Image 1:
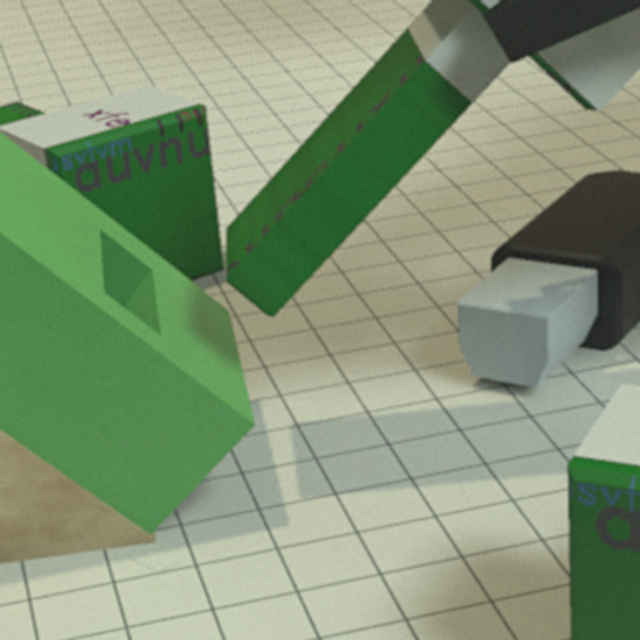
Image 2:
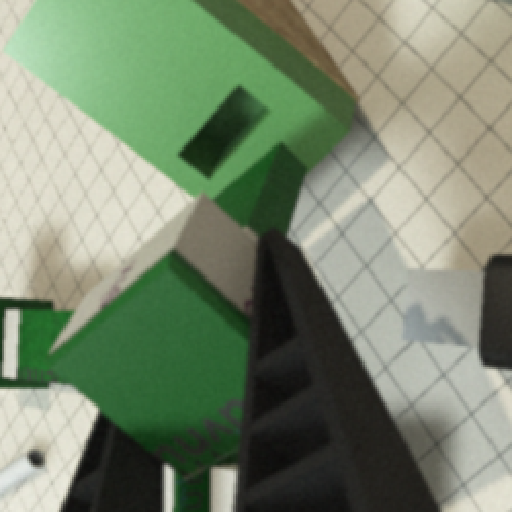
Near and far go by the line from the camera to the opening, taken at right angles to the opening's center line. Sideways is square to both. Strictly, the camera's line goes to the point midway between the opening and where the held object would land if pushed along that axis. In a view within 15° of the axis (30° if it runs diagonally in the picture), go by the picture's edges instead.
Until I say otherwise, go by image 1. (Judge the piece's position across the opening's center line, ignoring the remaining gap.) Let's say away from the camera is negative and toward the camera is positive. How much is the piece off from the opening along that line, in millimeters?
-4.1 mm
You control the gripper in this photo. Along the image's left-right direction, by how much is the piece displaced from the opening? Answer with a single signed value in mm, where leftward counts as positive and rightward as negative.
-10.4 mm
